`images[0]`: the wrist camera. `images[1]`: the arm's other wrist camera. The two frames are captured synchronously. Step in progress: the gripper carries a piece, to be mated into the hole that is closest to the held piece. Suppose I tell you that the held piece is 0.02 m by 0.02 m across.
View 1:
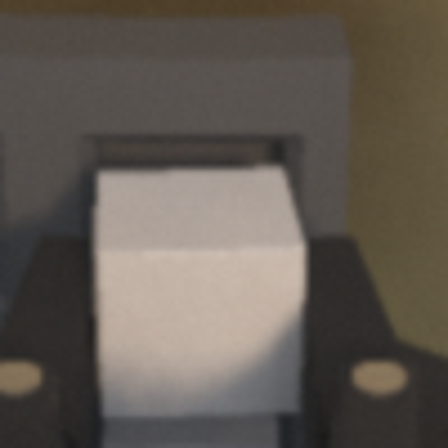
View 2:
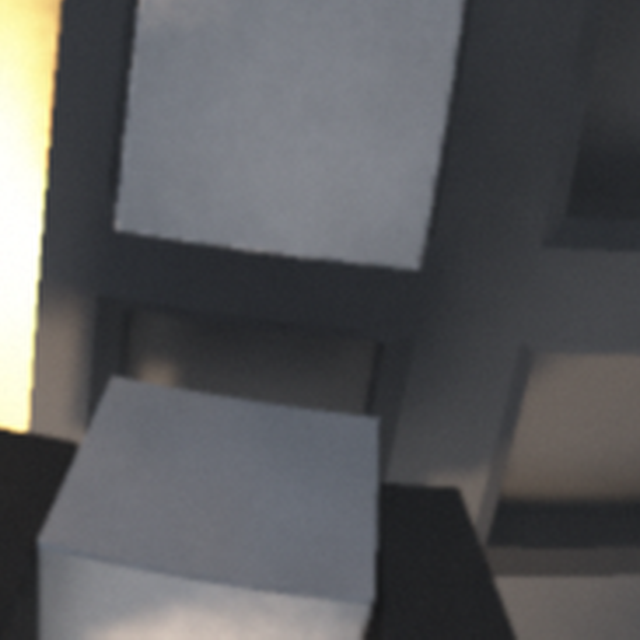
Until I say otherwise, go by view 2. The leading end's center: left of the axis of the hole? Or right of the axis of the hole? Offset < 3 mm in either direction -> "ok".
ok
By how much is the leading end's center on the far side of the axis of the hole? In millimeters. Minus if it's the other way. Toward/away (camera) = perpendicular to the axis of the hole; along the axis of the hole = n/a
1.0
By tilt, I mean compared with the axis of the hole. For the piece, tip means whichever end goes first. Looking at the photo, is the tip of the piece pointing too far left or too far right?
It's pointing too far right.
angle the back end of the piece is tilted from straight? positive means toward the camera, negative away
-4°
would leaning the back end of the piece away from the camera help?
no
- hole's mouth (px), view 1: (190, 229)
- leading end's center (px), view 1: (190, 248)
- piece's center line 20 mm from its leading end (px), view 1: (200, 337)
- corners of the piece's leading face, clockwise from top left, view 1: (98, 170), (282, 167), (279, 318), (102, 323)
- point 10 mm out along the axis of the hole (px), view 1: (190, 274)
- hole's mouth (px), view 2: (237, 445)
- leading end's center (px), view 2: (230, 494)
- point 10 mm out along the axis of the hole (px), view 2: (228, 515)
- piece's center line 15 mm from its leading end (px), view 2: (201, 624)
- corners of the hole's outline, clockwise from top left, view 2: (119, 319), (387, 354), (346, 552), (101, 520)
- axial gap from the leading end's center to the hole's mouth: 5.9 mm
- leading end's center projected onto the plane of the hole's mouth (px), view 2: (236, 454)
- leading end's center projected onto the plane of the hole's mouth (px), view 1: (191, 222)
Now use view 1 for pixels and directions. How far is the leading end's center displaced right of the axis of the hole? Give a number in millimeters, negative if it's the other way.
0.0
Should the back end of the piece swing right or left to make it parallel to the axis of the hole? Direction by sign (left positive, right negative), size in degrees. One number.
3
